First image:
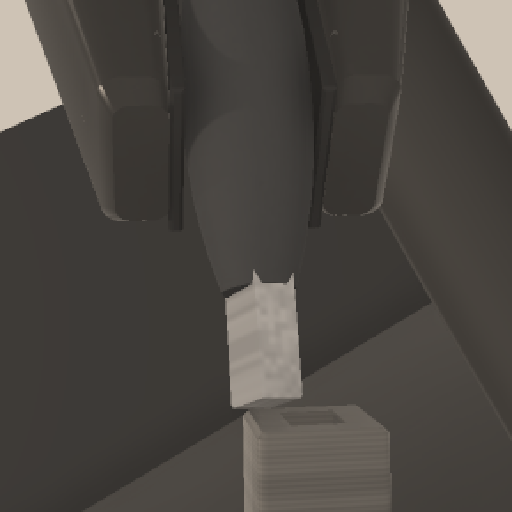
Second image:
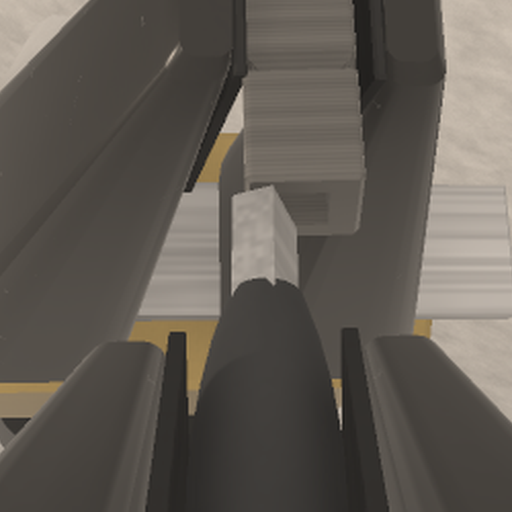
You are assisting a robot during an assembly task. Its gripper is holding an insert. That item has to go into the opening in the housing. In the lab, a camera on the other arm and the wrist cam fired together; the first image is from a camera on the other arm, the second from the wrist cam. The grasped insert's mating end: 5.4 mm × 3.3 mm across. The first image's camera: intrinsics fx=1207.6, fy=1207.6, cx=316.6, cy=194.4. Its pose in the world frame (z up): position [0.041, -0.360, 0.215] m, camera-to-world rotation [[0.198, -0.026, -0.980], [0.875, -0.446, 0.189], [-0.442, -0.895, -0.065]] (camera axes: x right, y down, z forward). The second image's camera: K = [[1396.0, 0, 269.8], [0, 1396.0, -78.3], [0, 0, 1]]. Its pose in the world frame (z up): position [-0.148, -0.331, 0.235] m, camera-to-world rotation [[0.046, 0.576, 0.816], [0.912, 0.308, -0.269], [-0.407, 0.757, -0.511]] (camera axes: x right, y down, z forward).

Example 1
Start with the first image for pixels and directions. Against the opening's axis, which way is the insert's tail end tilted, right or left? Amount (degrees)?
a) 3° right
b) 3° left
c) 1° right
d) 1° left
b
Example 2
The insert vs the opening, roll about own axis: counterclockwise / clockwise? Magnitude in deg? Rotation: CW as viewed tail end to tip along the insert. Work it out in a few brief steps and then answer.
Across its tip, its midline runs from (246, 403) to (286, 402)
Matched to the opening, that would run from (244, 404) to (288, 401)
So it's rolled about 20° counterclockwise
So: 20° counterclockwise
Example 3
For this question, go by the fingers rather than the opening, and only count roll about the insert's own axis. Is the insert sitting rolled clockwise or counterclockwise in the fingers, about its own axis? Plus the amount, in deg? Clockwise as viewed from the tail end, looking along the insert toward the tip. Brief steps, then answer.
Across its tip, its midline runs from (246, 403) to (286, 402)
Square in the fingers, that would run from (244, 404) to (288, 401)
So it's rolled about 20° counterclockwise
So: 20° counterclockwise
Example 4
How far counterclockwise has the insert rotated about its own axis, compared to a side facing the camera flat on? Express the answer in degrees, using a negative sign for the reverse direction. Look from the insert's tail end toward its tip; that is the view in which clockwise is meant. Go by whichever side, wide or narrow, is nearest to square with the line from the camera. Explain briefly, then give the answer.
Across its tip, its midline runs from (246, 403) to (286, 402)
Square to the camera, that would run from (244, 404) to (288, 401)
So it's rolled about 26° counterclockwise
So: 26
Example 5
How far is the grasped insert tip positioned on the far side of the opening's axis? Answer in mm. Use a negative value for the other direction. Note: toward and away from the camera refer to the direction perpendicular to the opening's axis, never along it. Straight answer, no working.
1.7
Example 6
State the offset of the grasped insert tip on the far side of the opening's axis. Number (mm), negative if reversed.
1.7
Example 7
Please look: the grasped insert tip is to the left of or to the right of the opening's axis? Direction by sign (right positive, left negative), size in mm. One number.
-3.3
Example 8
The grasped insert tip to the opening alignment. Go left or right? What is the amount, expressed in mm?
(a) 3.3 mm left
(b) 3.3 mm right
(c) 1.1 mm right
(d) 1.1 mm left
b
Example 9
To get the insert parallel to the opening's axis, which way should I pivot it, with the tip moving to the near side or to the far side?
far side
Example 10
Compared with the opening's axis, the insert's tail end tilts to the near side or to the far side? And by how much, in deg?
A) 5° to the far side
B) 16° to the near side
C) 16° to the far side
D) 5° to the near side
C
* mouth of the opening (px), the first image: (312, 417)
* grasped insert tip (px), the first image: (266, 403)
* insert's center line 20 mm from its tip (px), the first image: (249, 148)
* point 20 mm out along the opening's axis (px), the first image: (307, 142)
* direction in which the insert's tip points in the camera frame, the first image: [0.08, 0.95, -0.29]
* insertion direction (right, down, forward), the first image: [0.02, 1.00, -0.02]
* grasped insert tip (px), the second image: (265, 210)
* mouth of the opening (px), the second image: (304, 209)
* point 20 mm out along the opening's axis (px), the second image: (316, 474)
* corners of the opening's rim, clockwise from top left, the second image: (278, 194), (330, 192), (328, 224), (278, 225)
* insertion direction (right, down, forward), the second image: [-0.03, -0.82, 0.58]
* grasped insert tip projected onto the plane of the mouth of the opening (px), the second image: (264, 199)
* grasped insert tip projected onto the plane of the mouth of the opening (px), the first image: (266, 415)
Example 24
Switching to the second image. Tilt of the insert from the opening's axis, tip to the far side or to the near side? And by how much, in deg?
16° to the far side
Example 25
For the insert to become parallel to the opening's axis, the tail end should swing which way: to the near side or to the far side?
far side
